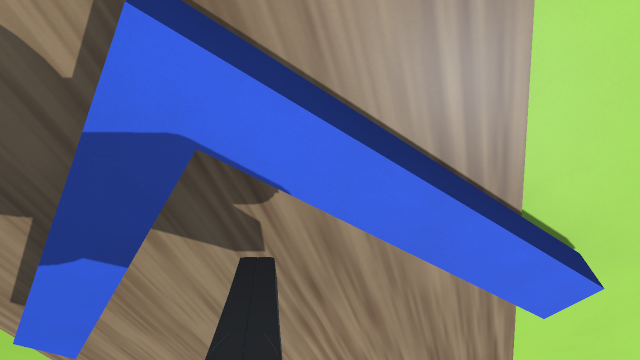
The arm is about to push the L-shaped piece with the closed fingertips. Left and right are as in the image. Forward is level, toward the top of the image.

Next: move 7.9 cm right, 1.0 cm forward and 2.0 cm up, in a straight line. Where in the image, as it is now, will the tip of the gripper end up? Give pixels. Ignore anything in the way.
[519, 300]

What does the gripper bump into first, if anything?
Nothing
